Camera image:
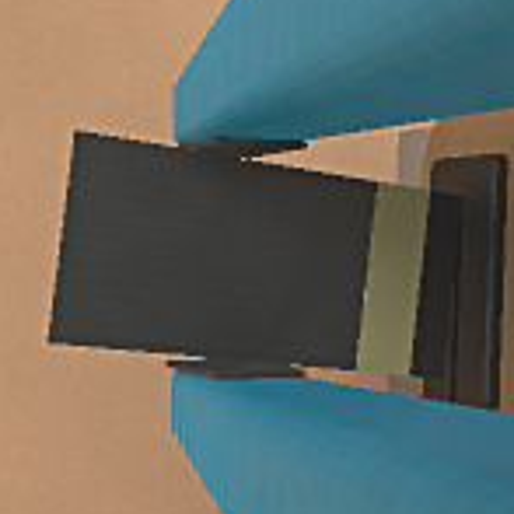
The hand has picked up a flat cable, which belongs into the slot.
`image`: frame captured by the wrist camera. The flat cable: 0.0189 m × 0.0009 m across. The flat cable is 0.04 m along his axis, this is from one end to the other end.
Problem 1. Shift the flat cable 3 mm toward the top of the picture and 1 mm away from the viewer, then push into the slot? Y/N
No. That move goes the wrong way. Swing the flat cable's back end 5 degrees toward the bottom of the picture and 5 degrees away from the viewer, pivoting on its tip. Move the flat cable 3 mm toward the bottom of the picture and 1 mm away from the viewer. Then guide it straight in.
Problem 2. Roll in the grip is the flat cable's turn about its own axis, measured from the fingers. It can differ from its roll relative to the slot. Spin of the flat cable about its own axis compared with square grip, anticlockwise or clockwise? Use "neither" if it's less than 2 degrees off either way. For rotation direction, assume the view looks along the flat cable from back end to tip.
neither
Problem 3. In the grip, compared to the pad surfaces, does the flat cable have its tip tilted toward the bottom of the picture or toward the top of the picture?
down
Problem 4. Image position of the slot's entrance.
(454, 315)
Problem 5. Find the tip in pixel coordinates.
(451, 287)
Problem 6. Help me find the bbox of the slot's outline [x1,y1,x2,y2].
[448, 222, 461, 410]
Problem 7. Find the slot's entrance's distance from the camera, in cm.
15.0 cm
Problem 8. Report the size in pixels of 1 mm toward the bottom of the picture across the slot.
9.6
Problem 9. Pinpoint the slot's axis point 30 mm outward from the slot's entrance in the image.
(169, 311)
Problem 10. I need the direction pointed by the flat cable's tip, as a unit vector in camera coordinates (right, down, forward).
[0.84, 0.13, 0.53]
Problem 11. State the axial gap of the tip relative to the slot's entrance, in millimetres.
1 mm
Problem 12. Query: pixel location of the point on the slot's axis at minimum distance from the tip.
(445, 315)
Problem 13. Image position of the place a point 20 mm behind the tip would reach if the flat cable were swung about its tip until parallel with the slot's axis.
(264, 282)
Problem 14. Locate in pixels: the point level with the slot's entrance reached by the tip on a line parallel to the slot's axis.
(460, 287)
